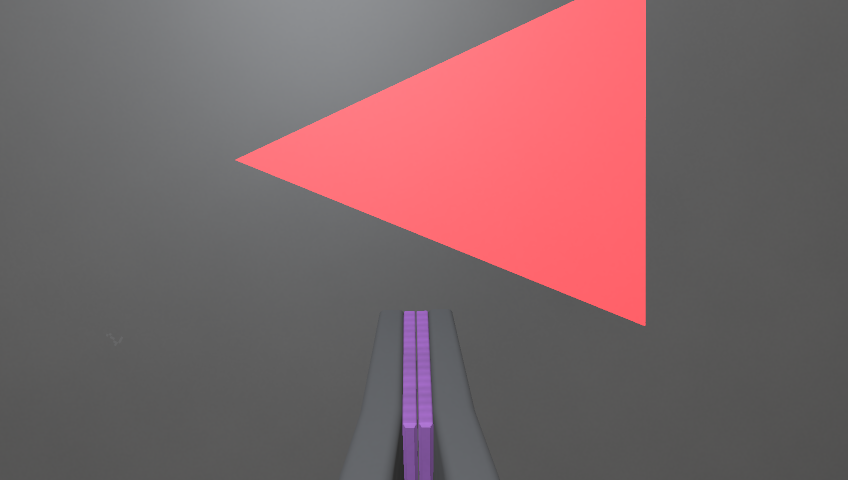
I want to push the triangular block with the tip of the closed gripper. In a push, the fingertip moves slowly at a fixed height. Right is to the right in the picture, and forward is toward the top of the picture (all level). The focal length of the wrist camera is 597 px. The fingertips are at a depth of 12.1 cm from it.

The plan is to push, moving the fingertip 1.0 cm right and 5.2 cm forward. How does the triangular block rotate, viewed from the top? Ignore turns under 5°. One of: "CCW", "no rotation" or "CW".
CW

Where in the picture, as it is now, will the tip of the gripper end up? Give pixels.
[467, 94]

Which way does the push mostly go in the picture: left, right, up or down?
up

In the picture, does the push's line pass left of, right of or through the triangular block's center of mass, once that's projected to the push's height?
Left of it

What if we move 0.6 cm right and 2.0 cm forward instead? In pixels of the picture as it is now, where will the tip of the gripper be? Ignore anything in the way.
[444, 253]

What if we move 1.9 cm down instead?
[416, 330]
